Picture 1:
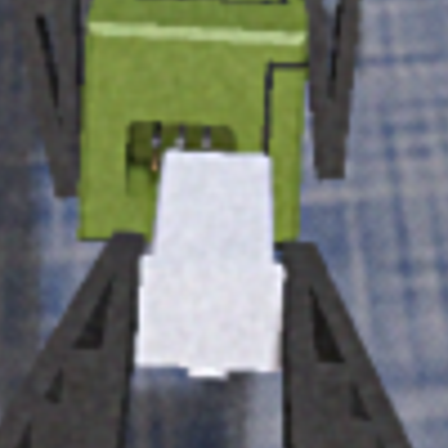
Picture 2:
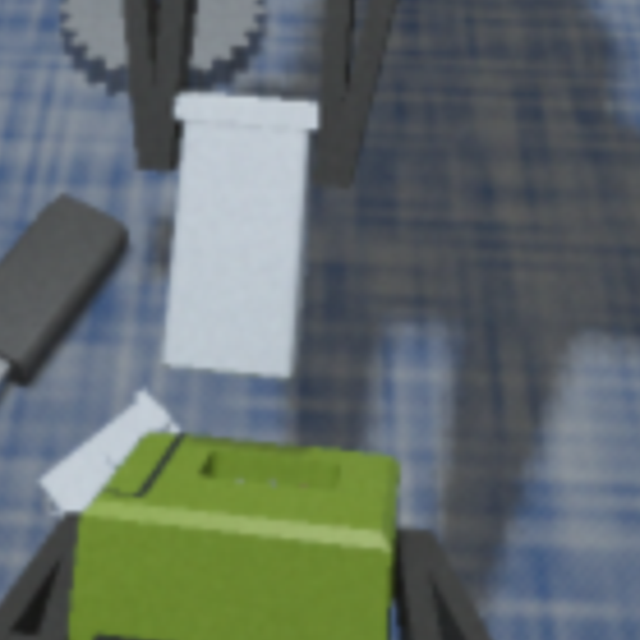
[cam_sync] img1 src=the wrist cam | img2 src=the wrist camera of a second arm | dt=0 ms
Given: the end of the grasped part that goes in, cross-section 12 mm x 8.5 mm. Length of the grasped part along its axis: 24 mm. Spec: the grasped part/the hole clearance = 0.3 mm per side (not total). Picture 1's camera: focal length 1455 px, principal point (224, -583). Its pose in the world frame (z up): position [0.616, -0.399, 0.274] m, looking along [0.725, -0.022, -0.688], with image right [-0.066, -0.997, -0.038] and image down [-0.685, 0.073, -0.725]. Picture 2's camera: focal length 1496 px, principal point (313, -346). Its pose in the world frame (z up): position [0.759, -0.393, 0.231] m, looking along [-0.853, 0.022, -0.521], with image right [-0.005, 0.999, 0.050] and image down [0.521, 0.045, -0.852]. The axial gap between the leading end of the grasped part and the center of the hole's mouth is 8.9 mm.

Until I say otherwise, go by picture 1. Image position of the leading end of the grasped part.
(215, 190)

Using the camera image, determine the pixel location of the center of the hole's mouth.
(179, 162)

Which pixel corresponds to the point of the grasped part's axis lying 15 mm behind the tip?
(212, 267)

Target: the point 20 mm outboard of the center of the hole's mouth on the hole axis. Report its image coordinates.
(170, 258)

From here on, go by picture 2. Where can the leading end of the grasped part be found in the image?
(231, 364)

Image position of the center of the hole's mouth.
(271, 469)

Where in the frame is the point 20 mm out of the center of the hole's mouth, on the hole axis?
(289, 240)

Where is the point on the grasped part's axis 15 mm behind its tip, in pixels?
(245, 195)

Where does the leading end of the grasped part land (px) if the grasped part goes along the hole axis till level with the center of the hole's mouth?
(222, 469)

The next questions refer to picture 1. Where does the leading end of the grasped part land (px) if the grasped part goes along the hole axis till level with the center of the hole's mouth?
(217, 151)

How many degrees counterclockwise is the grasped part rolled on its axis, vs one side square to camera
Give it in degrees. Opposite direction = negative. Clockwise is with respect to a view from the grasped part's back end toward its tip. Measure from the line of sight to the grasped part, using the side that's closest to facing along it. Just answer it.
0

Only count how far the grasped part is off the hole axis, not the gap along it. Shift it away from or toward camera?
Away

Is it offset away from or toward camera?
Toward

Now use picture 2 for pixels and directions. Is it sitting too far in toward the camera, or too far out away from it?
Too far in toward the camera
